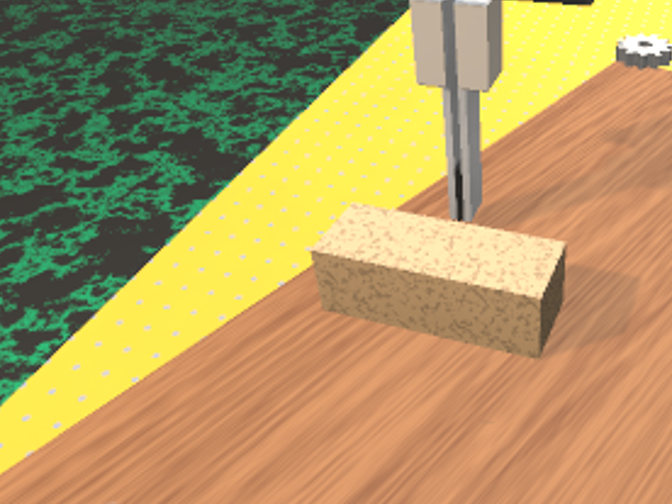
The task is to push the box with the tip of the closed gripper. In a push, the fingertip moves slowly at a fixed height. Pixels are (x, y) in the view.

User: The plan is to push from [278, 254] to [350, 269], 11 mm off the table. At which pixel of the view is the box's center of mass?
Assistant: [441, 277]

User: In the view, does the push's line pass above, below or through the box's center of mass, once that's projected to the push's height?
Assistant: Through it

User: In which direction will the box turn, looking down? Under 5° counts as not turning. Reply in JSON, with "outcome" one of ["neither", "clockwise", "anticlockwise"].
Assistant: {"outcome": "neither"}
